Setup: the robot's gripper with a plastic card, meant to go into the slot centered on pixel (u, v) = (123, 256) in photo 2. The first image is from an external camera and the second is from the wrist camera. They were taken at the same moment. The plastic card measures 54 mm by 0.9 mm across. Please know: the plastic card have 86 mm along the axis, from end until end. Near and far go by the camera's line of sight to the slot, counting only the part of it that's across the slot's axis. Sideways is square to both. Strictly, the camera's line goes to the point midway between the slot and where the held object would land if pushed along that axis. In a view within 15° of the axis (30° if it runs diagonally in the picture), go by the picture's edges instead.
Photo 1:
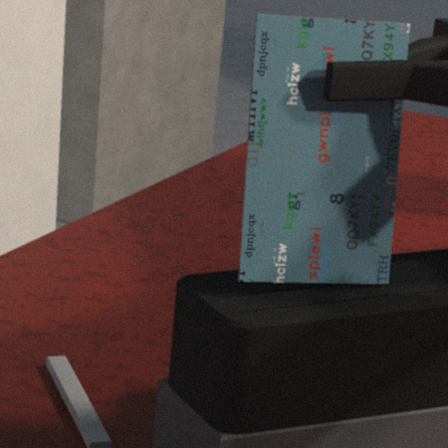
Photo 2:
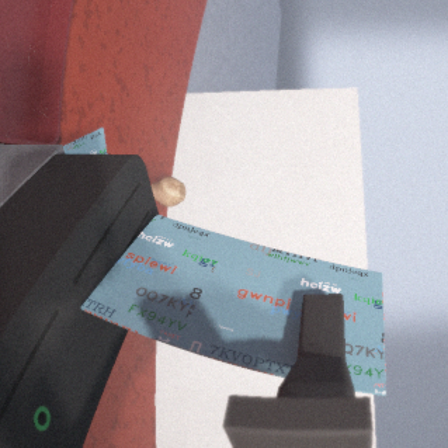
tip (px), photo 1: (314, 283)
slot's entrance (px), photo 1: (293, 288)
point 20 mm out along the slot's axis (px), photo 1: (300, 232)
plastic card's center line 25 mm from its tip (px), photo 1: (319, 207)
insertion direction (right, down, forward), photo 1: [-0.02, 0.91, 0.40]
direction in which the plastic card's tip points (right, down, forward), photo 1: [-0.04, 0.99, 0.15]
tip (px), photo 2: (122, 255)
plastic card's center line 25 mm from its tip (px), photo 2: (192, 280)
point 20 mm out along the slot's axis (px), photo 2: (175, 261)
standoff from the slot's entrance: 0.3 cm
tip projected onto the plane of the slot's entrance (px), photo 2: (114, 254)
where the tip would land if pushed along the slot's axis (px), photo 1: (312, 292)
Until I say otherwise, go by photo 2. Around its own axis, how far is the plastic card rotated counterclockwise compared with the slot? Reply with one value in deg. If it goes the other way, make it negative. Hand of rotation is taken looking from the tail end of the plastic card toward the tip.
-5
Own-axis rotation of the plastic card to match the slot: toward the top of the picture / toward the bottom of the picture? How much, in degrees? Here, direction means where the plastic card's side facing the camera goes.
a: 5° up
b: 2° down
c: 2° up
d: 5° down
d
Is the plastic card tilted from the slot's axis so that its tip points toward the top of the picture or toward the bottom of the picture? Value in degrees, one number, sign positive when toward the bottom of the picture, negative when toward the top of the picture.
-14
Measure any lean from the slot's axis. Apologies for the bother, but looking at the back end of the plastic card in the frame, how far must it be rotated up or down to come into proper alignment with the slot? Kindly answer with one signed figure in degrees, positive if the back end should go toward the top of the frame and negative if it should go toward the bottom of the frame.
+14°
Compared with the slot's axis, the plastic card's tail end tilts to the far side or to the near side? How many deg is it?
far side, 6°
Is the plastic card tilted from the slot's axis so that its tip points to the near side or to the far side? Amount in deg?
near side, 6°
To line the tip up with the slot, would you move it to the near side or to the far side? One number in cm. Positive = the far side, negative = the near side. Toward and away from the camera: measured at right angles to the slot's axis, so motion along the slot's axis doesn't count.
0.6
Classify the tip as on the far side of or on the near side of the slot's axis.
near side
